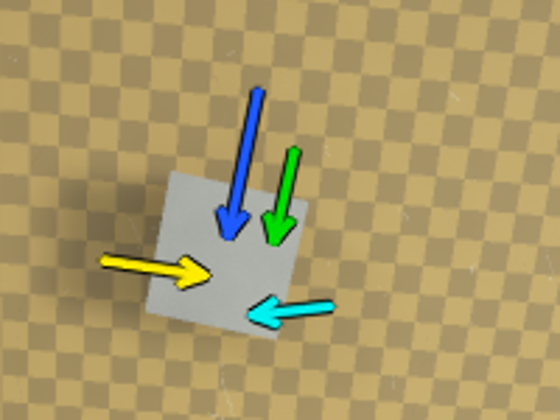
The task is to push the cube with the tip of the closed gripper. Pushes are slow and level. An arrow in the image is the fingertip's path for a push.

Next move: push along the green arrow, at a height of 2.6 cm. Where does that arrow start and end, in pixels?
From (294, 151) to (274, 240)

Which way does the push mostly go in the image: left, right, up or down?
down

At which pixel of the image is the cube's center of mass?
(223, 255)

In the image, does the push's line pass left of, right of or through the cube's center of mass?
Right of it

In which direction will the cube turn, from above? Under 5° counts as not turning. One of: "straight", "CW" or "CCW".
CW
